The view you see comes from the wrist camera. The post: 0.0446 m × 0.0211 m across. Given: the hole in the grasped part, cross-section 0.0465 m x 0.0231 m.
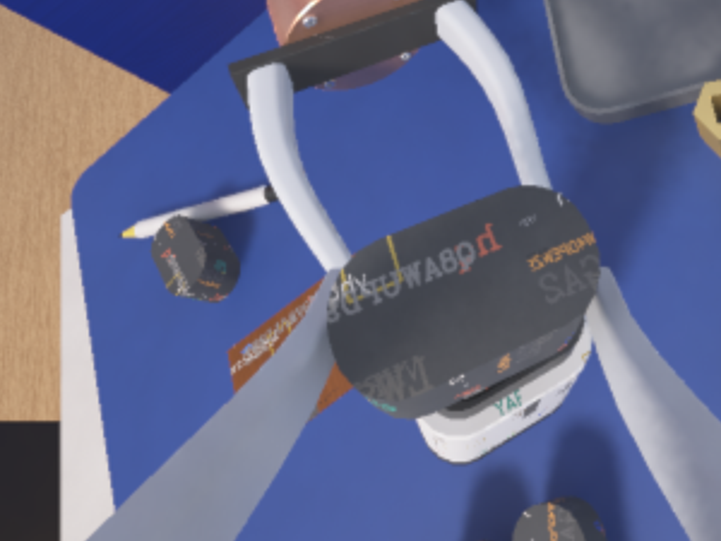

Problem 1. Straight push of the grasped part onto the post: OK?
Not yet. Tilt the grasped part's rear end 2.5° up in the image, pivoting on its leading end. Turn it 4.0° counterclockwise, as seen from its rear end. Shift the grasped part 8.0 mm right and 4.0 mm up in the image. Then push it straight on.
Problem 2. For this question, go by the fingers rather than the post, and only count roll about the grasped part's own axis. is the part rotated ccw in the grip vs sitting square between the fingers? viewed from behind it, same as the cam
yes
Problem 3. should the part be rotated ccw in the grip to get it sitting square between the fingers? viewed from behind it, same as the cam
no
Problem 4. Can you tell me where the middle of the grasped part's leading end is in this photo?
(470, 317)
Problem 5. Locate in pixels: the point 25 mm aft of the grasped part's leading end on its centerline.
(467, 283)
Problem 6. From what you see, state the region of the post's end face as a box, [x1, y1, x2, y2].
[416, 268, 584, 411]
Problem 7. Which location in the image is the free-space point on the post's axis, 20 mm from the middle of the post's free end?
(505, 310)
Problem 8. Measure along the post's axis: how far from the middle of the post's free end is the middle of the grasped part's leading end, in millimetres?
Can't tell exactly when looking along the axis: about 16 to 35 mm. A look from the side would help.
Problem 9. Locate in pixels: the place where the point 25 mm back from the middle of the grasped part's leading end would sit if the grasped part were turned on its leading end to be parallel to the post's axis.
(469, 277)
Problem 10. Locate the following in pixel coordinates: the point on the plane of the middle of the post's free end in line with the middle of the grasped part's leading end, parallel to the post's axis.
(470, 352)
